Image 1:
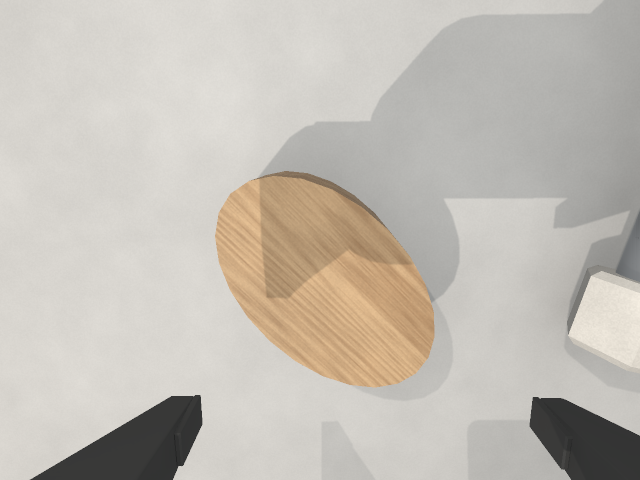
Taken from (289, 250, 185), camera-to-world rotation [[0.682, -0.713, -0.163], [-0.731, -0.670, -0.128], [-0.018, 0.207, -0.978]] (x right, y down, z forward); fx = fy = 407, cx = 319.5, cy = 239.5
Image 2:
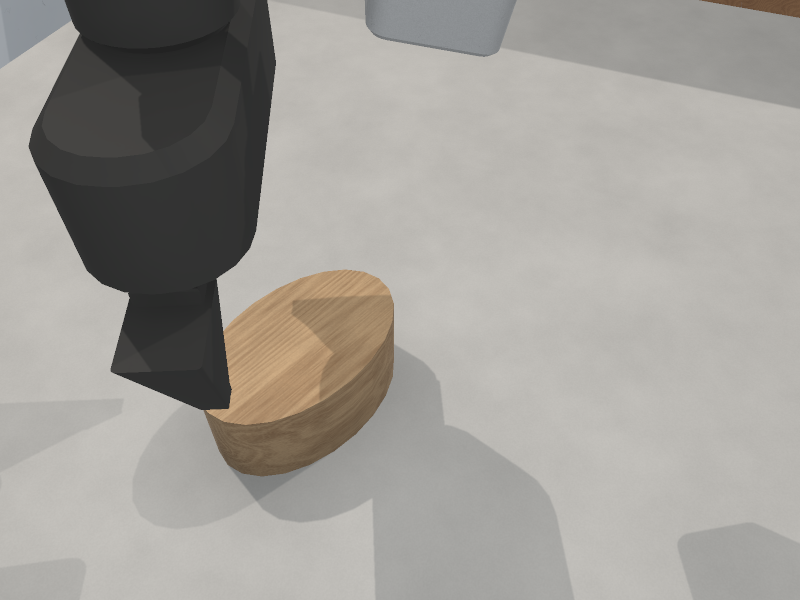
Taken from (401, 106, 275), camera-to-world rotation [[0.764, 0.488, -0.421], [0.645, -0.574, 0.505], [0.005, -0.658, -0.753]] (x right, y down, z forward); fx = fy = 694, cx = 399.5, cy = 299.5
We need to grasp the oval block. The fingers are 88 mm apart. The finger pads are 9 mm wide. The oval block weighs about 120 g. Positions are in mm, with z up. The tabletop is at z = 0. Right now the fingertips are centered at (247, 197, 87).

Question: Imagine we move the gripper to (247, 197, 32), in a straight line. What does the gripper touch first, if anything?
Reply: Nothing
